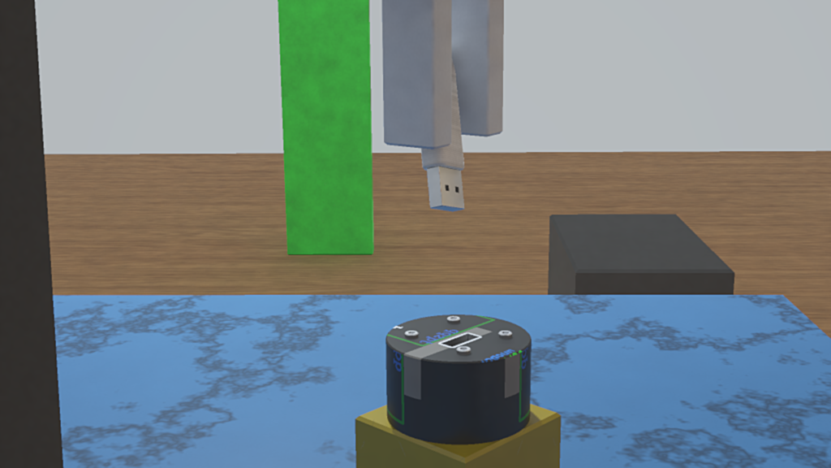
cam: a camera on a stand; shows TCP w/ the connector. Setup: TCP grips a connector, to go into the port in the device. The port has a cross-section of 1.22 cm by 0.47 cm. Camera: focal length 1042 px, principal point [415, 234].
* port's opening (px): [460, 340]
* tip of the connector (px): [447, 208]
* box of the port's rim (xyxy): [440, 333, 479, 347]
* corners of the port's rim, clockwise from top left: [440, 343], [467, 333], [479, 337], [452, 347]
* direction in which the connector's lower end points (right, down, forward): [0.09, 0.99, -0.14]
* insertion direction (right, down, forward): [0.01, 0.97, 0.23]
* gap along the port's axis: 37.8 mm
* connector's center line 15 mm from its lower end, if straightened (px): [447, 158]
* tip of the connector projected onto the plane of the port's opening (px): [447, 330]
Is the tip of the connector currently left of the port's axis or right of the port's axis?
left
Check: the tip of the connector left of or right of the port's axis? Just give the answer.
left
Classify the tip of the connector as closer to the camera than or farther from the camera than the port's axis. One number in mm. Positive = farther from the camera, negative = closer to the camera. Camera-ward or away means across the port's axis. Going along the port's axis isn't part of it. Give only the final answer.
9.0
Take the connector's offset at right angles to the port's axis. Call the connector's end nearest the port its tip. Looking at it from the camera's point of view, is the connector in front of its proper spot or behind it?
behind
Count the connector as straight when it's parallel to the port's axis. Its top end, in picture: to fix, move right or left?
right
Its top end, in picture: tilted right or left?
left
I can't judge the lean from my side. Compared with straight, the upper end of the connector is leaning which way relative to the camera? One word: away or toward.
away
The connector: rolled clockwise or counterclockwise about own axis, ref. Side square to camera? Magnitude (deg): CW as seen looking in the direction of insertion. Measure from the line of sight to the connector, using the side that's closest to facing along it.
clockwise, 33°
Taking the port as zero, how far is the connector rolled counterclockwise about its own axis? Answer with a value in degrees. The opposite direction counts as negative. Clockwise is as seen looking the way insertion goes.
9
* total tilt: 22°
